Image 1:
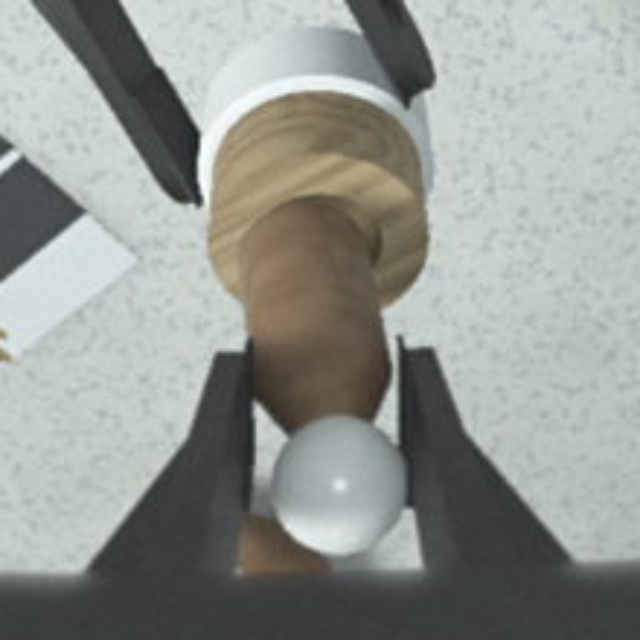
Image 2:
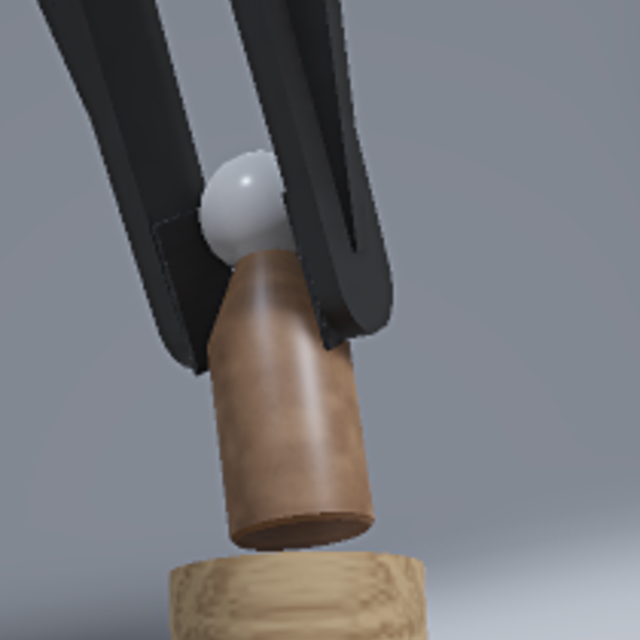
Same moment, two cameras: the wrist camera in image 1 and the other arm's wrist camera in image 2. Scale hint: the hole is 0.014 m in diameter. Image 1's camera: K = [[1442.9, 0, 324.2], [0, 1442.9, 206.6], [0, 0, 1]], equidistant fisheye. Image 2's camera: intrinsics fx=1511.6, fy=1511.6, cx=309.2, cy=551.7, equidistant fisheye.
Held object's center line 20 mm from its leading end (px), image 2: (277, 336)
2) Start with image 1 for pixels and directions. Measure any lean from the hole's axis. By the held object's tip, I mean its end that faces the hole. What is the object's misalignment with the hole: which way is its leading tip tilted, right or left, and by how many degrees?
Left, 6 degrees
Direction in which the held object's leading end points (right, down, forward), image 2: [0.13, 0.97, -0.19]
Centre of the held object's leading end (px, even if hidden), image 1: (301, 251)
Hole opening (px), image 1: (318, 244)
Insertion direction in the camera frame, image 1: [-0.02, -0.62, 0.79]
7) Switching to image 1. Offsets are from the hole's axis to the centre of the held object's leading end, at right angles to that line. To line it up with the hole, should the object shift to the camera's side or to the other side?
the other side
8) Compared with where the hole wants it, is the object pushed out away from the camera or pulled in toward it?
Pulled in
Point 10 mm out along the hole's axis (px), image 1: (319, 306)
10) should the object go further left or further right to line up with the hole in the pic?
further right
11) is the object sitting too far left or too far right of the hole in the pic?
too far left
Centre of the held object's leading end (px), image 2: (303, 535)
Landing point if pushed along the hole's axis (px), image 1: (301, 233)
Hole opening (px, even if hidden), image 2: (296, 571)
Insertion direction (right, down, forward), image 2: [0.04, 0.99, -0.15]
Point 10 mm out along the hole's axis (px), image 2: (292, 468)
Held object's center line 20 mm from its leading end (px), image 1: (323, 382)
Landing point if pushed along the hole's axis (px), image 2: (304, 567)
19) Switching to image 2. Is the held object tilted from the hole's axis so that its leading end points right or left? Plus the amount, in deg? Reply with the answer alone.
5 deg right
